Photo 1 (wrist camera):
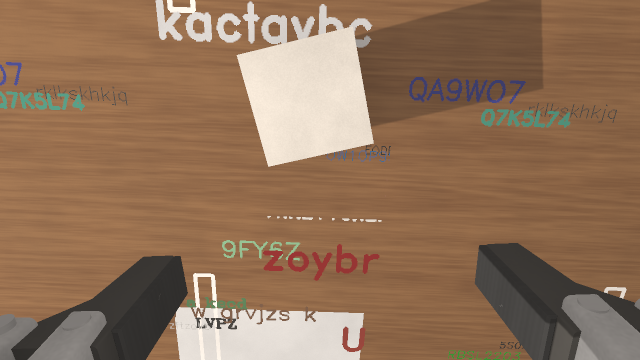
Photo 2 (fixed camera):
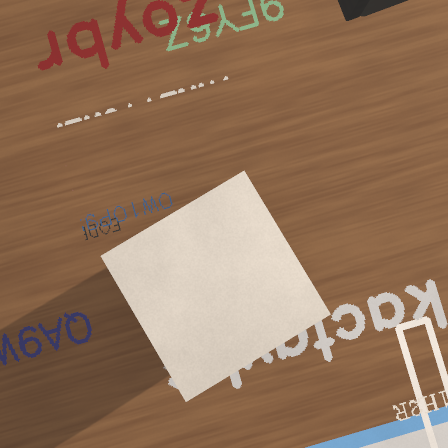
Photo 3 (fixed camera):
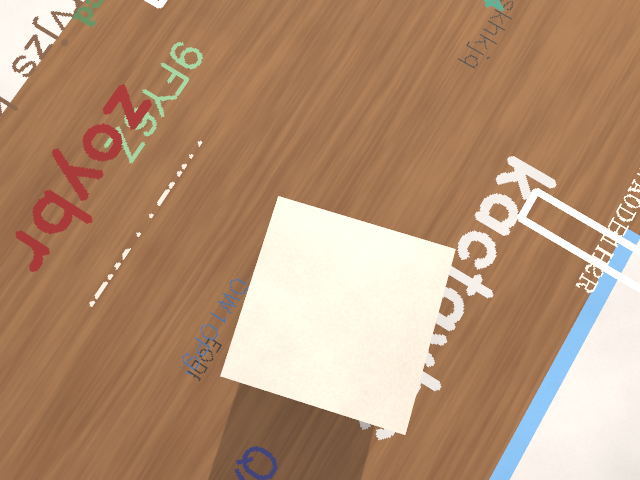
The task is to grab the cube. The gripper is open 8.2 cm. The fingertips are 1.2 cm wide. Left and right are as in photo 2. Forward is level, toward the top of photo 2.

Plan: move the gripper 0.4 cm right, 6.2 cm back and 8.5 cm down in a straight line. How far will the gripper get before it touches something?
All the way
